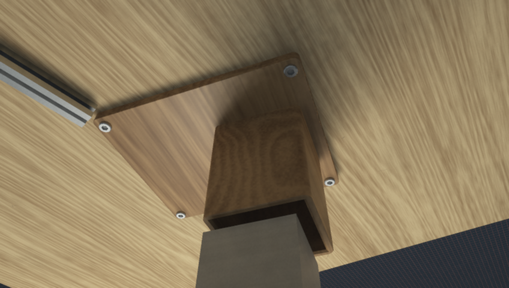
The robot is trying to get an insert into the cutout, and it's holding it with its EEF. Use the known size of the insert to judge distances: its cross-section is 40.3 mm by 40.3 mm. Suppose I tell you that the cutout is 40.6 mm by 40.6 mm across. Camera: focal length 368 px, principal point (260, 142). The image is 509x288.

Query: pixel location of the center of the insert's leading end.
(263, 249)
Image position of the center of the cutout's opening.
(271, 236)
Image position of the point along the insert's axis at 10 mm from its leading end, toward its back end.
(263, 269)
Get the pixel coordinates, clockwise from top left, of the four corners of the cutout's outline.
(210, 220), (304, 200), (326, 251), (245, 265)
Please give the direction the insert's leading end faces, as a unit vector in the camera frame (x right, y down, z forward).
[0.00, -0.67, 0.75]
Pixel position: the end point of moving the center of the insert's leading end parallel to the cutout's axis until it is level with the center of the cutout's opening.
(263, 241)
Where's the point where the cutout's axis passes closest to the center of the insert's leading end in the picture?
(271, 244)
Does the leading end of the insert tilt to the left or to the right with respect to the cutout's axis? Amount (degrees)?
0°
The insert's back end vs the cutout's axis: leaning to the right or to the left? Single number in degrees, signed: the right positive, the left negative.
0
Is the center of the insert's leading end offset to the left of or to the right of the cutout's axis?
left
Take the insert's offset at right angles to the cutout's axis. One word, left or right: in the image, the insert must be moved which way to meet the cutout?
right
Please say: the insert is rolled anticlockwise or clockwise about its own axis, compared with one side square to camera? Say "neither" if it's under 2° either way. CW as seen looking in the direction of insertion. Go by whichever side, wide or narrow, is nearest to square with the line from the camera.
anticlockwise
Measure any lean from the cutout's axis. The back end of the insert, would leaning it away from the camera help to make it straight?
Yes
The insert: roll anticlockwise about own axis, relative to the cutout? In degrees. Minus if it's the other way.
-1
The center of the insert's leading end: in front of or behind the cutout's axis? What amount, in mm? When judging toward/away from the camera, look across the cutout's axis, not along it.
3.4 mm behind
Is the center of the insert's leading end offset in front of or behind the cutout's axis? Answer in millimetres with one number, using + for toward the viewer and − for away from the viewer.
-3.4
